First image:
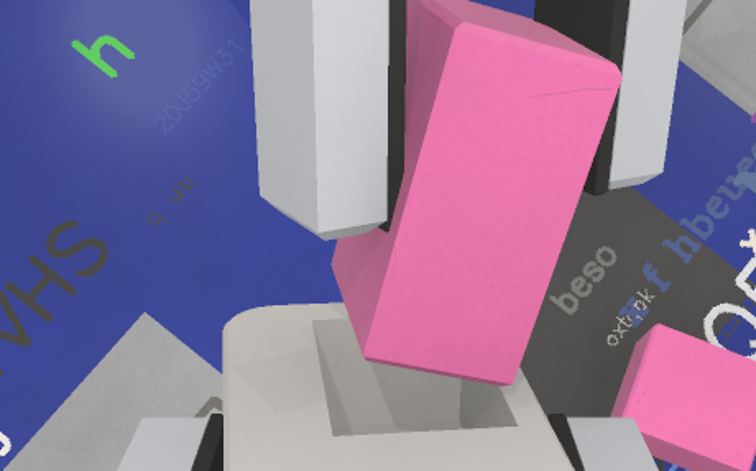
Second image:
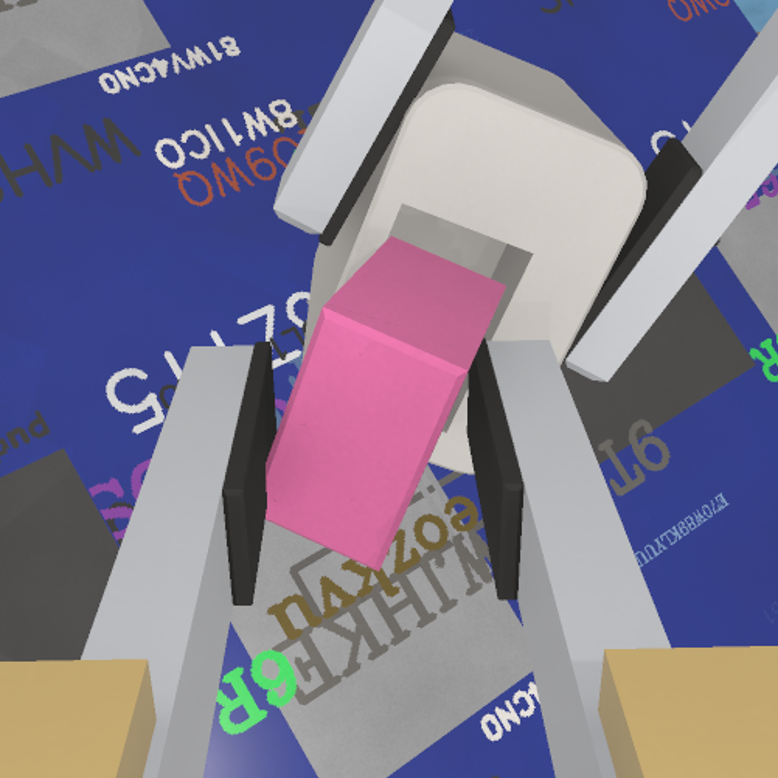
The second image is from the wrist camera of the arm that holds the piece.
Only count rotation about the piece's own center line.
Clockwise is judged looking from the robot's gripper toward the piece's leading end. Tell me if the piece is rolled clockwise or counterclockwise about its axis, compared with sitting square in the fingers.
clockwise
